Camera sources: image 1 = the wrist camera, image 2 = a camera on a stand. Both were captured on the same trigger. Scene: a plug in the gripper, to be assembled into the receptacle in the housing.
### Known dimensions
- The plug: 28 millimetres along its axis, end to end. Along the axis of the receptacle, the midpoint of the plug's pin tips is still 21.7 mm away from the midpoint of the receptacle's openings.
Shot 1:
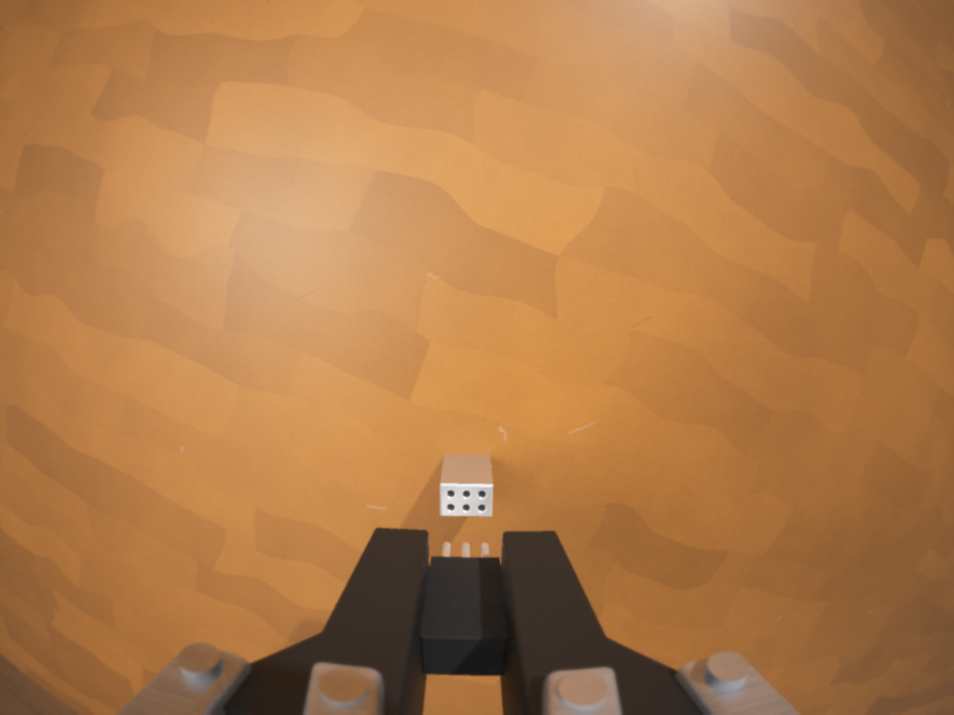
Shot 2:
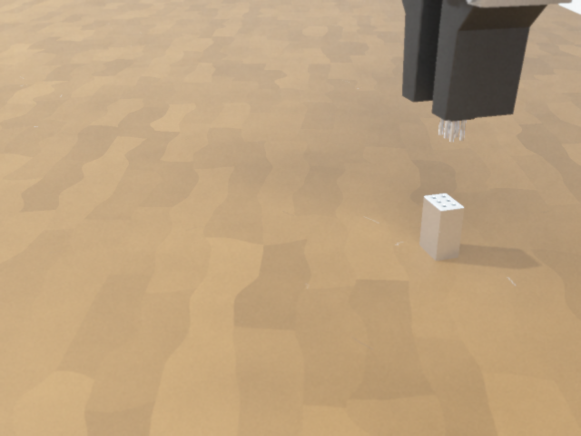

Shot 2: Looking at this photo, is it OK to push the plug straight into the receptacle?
Yes. It's lined up and straight, so slide it straight in.

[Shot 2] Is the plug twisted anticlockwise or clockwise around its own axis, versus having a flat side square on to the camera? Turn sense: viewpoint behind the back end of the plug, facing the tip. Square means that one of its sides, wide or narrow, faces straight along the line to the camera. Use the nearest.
anticlockwise

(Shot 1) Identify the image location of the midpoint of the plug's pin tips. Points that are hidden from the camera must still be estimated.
(465, 553)

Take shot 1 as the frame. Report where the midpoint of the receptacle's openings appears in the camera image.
(466, 501)

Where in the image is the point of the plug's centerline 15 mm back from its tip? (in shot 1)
(464, 602)

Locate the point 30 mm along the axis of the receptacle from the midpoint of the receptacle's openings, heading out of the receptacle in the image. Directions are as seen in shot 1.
(465, 578)

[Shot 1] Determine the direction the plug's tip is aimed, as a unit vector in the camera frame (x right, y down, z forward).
[-0.01, -0.17, 0.99]

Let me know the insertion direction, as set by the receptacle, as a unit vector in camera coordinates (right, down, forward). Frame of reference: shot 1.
[-0.01, -0.17, 0.99]

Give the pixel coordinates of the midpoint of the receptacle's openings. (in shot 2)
(443, 200)

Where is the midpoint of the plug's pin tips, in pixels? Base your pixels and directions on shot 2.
(450, 137)

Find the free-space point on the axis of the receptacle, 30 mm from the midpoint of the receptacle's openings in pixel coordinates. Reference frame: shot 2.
(453, 111)

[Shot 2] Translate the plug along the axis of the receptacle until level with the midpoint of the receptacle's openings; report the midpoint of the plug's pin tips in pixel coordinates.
(444, 200)

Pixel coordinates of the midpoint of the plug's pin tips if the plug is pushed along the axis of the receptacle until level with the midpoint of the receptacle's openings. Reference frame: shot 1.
(466, 501)
